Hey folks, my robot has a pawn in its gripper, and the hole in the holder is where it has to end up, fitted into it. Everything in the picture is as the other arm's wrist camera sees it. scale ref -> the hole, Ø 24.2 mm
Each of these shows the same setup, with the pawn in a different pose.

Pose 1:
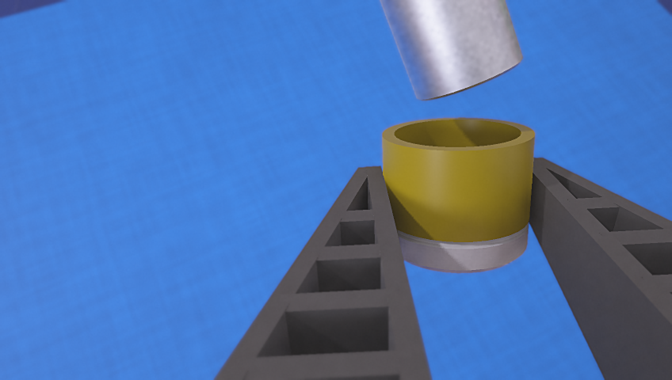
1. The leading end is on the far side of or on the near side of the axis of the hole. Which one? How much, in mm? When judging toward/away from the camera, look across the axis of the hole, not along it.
far side, 3.6 mm
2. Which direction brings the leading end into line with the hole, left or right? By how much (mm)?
left, 2.2 mm
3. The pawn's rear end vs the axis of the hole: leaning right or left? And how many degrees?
left, 20°
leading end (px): (468, 79)
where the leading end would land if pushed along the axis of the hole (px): (467, 127)
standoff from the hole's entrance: 9.5 mm

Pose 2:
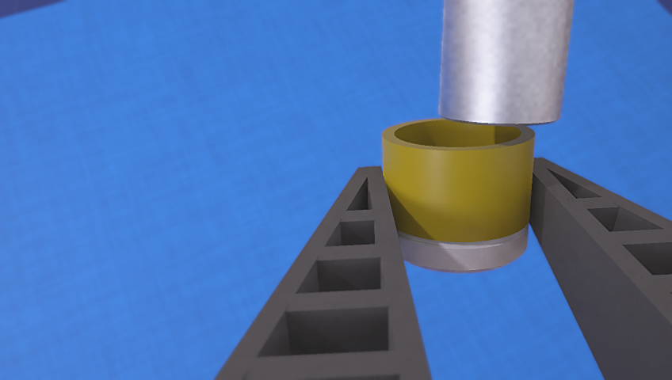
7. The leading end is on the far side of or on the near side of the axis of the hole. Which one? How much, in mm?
near side, 4.1 mm
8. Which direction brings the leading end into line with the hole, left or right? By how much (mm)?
left, 7.5 mm
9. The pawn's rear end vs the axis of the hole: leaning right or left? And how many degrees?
right, 2°
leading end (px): (497, 117)
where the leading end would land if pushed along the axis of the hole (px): (496, 136)
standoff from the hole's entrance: 3.6 mm

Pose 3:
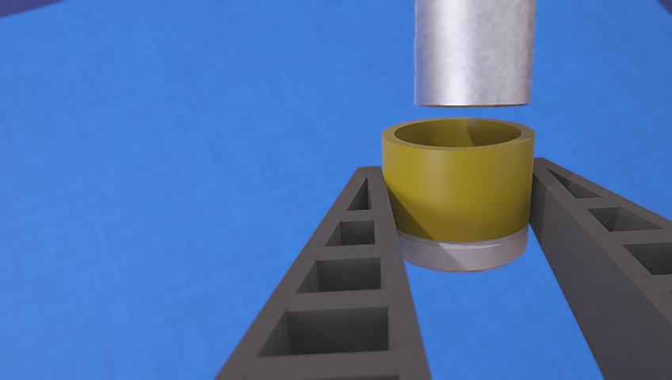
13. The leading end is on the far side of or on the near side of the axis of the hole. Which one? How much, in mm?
near side, 1.1 mm
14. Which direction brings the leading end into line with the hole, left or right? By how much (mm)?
left, 2.7 mm
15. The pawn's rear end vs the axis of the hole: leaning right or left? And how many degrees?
0°
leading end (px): (470, 105)
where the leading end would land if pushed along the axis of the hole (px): (470, 133)
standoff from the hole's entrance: 5.3 mm

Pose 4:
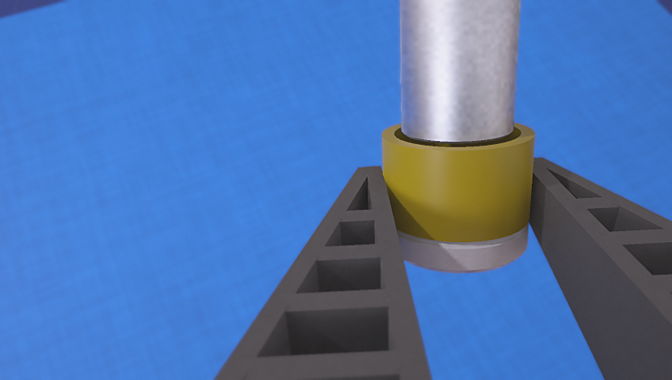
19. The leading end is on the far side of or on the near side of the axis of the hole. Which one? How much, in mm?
0.0 mm
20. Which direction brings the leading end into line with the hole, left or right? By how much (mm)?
0.0 mm
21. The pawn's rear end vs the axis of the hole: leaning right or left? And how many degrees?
0°
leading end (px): (456, 131)
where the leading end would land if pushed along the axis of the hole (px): (456, 131)
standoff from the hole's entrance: 0.1 mm

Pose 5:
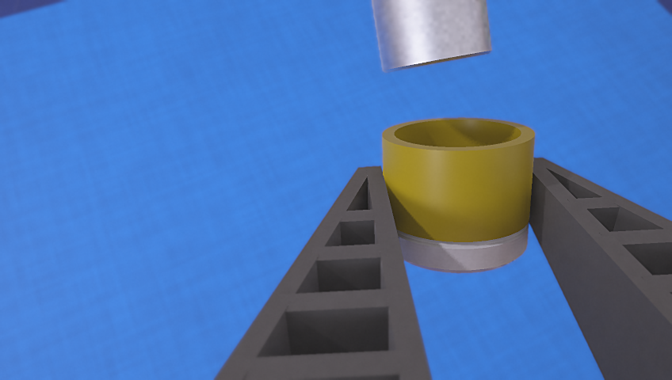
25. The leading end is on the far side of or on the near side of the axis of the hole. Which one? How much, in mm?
far side, 3.8 mm
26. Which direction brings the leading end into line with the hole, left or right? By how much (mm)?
right, 4.0 mm
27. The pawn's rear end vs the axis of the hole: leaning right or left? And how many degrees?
left, 8°
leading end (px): (436, 63)
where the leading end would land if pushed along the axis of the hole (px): (435, 127)
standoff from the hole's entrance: 12.8 mm

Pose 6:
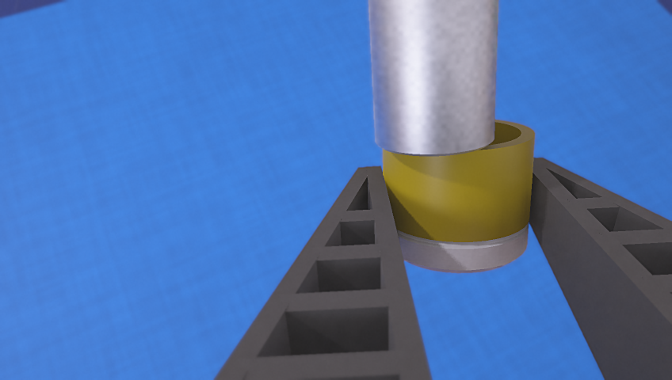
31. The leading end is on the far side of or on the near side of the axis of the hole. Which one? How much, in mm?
near side, 8.6 mm
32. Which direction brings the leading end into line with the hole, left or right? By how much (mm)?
right, 4.2 mm
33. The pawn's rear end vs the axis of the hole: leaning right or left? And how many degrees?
left, 1°
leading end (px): (433, 140)
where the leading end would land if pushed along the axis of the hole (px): (433, 142)
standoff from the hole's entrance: 0.4 mm

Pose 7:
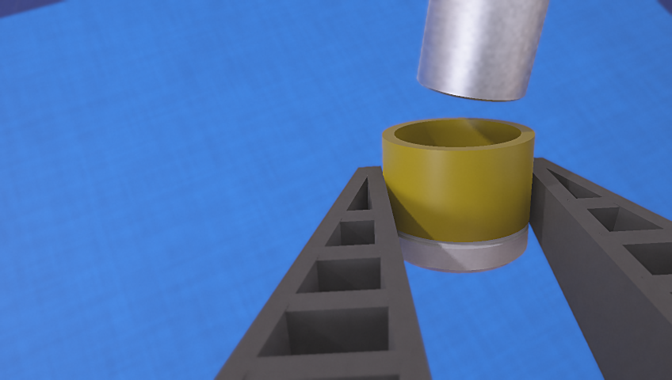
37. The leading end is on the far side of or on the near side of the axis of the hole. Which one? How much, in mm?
far side, 4.6 mm
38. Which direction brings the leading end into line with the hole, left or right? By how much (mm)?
left, 2.4 mm
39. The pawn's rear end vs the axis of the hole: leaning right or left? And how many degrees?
right, 10°
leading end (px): (469, 87)
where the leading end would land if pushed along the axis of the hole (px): (468, 126)
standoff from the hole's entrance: 7.9 mm

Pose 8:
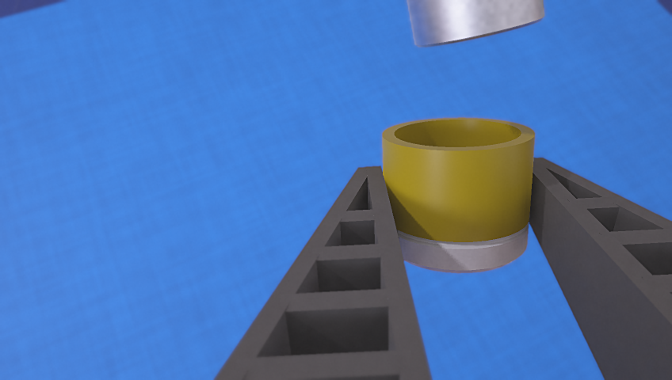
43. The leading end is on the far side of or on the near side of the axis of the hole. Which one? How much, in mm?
near side, 7.8 mm
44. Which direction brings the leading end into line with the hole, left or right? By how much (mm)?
left, 3.4 mm
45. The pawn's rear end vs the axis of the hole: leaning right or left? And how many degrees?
left, 10°
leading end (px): (477, 33)
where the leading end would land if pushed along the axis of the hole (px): (474, 141)
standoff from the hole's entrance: 18.7 mm
